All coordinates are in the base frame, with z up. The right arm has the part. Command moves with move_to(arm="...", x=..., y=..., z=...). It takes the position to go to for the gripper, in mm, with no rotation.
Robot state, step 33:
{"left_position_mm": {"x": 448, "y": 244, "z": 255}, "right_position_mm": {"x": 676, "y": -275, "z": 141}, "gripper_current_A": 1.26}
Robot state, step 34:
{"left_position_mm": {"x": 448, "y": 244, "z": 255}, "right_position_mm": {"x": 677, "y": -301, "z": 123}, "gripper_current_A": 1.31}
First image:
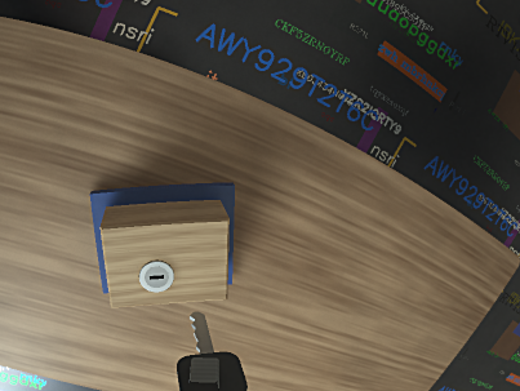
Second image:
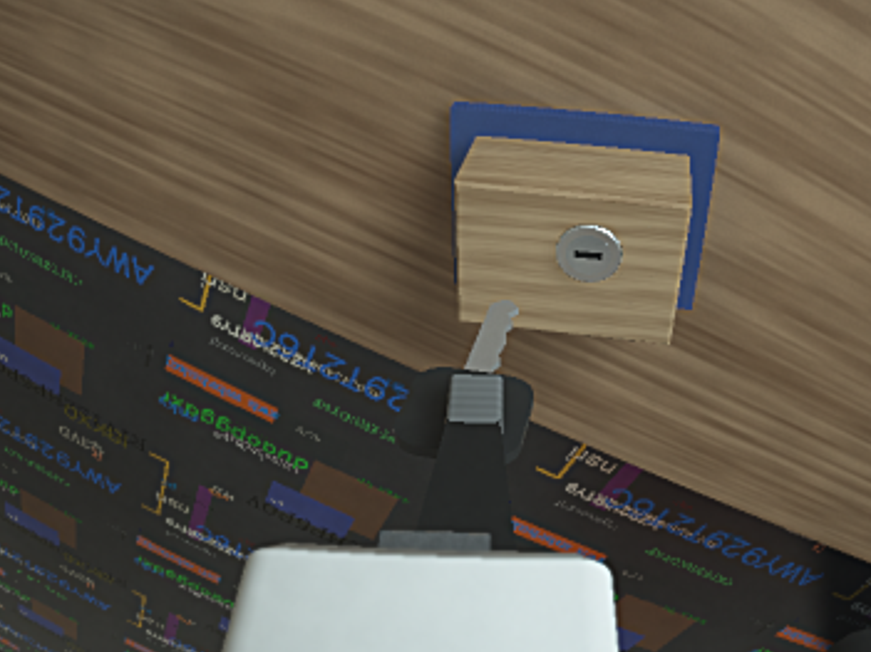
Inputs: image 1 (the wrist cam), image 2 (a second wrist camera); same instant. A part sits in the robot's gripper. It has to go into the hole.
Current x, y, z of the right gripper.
{"x": 677, "y": -301, "z": 123}
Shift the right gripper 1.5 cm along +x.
move_to(arm="right", x=692, y=-301, z=123)
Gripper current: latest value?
1.31 A
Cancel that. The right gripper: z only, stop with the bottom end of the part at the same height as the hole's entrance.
move_to(arm="right", x=677, y=-301, z=89)
